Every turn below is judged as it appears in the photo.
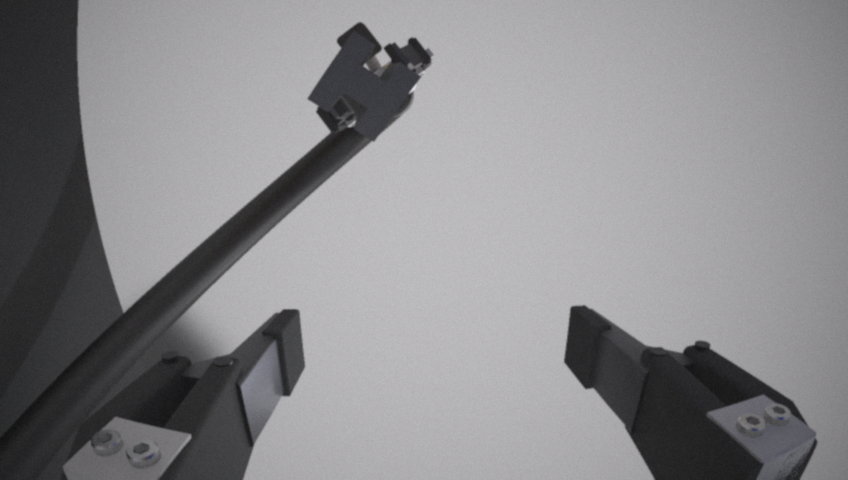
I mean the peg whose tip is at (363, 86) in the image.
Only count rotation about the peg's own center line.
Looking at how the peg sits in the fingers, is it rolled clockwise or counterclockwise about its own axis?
Counterclockwise

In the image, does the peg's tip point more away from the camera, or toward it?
Toward

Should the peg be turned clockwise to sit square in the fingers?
Yes
